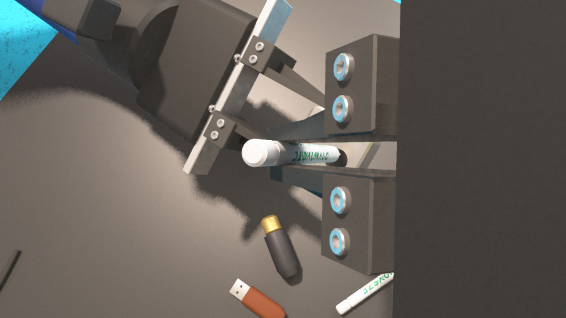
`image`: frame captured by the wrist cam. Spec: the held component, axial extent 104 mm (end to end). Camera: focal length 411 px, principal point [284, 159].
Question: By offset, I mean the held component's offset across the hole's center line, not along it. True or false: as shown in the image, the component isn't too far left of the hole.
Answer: True
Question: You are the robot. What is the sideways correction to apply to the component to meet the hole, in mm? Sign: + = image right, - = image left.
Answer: -2.8 mm
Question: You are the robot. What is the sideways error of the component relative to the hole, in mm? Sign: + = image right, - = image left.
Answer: +2.8 mm
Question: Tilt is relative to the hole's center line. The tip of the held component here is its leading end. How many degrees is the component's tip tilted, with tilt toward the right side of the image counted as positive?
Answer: 2°
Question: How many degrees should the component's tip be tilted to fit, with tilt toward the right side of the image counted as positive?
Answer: -2°
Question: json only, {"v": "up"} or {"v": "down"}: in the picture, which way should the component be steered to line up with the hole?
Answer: {"v": "down"}
